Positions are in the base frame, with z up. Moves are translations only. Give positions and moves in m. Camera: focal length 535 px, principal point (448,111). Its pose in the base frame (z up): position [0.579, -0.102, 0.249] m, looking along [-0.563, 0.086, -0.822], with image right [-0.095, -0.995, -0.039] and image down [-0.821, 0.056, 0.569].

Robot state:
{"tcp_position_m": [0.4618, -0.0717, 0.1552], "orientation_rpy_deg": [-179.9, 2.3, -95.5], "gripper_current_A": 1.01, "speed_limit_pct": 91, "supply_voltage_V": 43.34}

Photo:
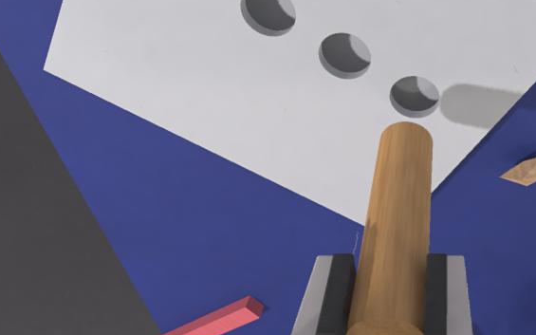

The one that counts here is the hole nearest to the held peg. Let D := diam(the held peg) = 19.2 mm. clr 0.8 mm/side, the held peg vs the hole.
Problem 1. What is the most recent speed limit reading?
91%
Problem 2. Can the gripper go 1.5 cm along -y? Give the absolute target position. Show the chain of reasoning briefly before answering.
Now at [0.4618, -0.0717, 0.1552]
Move by [0.0000, -0.0150, 0.0000]
x: 0.4618 + 0.0000 = 0.4618
y: -0.0717 - 0.0150 = -0.0867
z: 0.1552 + 0.0000 = 0.1552
So: [0.4618, -0.0867, 0.1552]
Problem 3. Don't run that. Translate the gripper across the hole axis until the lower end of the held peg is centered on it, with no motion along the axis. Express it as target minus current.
[-0.0013, 0.0001, 0.0000]
